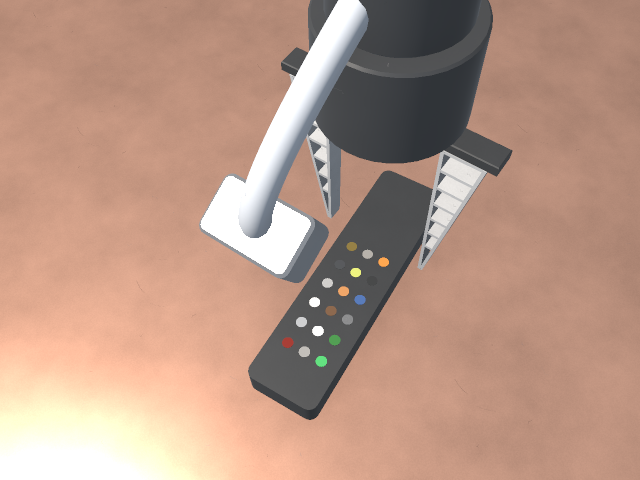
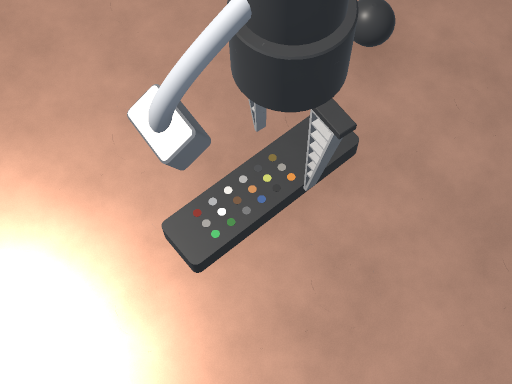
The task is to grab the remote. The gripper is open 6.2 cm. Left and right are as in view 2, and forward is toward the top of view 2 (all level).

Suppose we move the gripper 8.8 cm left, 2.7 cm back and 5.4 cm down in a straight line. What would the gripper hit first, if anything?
The remote
